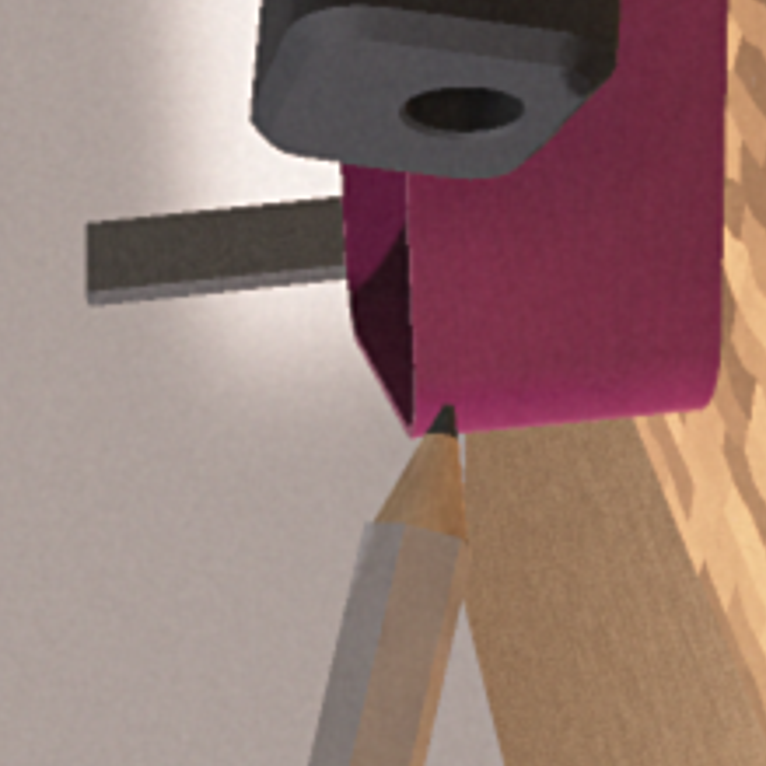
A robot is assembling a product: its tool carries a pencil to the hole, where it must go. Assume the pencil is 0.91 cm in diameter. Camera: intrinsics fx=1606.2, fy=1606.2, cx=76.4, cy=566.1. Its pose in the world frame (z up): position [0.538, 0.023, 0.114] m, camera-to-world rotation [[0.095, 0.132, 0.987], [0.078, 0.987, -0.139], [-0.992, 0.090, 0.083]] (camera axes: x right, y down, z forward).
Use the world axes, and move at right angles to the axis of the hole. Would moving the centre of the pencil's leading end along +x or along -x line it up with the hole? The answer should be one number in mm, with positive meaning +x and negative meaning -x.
+3

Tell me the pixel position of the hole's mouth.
(464, 114)

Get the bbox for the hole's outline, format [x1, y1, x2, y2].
[405, 89, 524, 137]

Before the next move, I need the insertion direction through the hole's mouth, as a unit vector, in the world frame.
[0.00, -0.98, -0.18]

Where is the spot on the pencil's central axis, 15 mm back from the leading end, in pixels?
(407, 584)

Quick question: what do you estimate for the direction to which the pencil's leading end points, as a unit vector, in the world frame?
[-0.01, -0.95, -0.32]

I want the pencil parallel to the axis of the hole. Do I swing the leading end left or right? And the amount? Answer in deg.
8° left

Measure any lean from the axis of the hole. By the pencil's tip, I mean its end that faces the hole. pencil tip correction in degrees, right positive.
-8

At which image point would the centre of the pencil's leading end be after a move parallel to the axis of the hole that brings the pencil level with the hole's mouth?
(473, 97)

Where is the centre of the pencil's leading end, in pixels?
(449, 405)

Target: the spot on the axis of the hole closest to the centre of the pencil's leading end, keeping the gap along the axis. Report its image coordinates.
(440, 414)

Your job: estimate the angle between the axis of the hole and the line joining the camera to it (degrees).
67

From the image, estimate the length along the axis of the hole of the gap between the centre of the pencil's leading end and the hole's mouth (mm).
26

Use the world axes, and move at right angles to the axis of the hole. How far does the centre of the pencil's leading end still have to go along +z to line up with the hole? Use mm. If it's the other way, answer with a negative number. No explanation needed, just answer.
0

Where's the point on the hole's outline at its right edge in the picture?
(524, 115)

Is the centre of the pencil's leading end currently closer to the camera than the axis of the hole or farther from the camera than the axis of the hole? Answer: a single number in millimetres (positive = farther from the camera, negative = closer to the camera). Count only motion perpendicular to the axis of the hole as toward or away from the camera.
-3

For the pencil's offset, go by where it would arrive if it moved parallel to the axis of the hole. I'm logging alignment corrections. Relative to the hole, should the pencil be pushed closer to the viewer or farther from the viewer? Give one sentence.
It should be pushed farther from the viewer.
